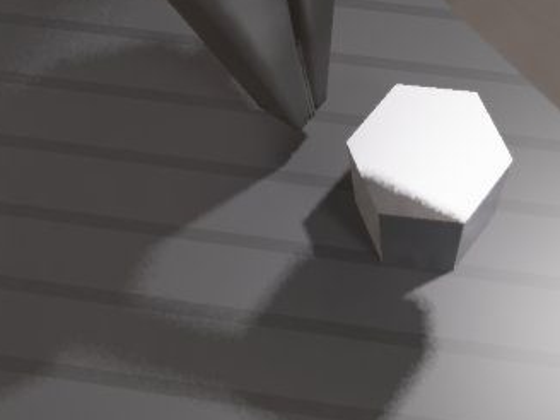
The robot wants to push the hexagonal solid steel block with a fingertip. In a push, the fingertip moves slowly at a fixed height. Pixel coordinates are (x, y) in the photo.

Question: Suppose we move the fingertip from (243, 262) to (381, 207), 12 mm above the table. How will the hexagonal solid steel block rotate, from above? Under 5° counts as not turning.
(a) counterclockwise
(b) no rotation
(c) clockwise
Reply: b

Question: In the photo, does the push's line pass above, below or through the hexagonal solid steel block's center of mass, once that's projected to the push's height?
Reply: Through it

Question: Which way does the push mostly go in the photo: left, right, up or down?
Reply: right
